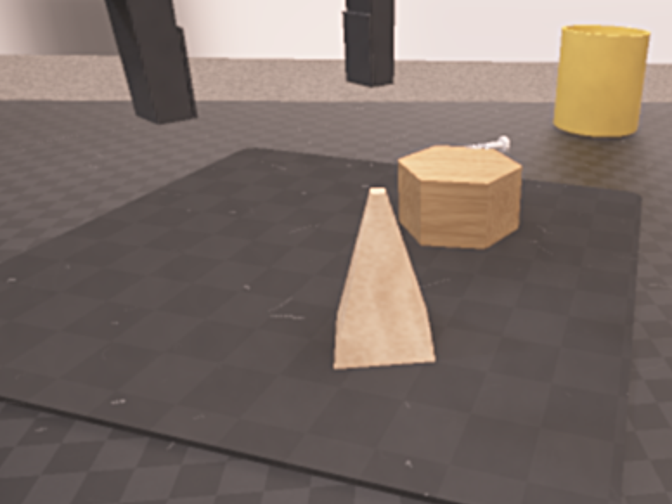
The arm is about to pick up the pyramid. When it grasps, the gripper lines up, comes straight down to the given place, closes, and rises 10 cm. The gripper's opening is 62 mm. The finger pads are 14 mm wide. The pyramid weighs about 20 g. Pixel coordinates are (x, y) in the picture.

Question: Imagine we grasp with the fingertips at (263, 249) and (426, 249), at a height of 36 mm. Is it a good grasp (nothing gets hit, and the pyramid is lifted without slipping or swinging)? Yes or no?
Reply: Yes
